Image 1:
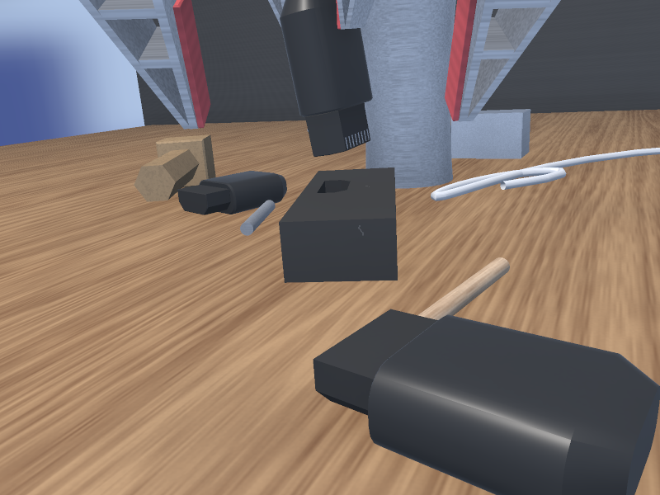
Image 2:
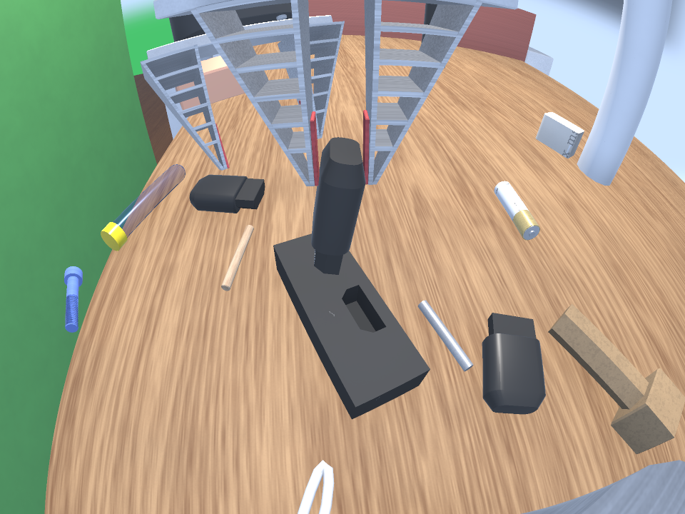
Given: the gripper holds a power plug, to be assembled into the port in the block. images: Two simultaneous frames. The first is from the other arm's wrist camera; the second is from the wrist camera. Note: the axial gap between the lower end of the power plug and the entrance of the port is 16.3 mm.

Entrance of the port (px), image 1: (334, 185)
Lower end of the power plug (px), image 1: (345, 147)
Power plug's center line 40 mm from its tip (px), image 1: (320, 15)
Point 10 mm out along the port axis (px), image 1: (333, 158)
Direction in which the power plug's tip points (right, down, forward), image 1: [0.20, 0.94, 0.28]
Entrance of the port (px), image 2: (361, 309)
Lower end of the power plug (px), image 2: (326, 253)
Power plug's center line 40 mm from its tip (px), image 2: (342, 167)
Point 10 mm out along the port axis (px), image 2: (363, 295)
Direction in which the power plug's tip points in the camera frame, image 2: [-0.16, 0.72, 0.67]
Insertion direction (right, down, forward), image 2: [-0.05, 0.68, 0.73]
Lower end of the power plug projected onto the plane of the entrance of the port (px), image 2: (326, 278)
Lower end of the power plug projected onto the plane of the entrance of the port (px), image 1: (348, 197)
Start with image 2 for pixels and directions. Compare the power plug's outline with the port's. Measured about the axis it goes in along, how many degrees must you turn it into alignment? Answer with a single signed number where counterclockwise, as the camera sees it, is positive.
+25 degrees
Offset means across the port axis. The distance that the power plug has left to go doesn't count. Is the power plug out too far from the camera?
Yes
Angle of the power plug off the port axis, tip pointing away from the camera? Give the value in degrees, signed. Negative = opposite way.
-5
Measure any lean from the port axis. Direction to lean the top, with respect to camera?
Toward the camera.
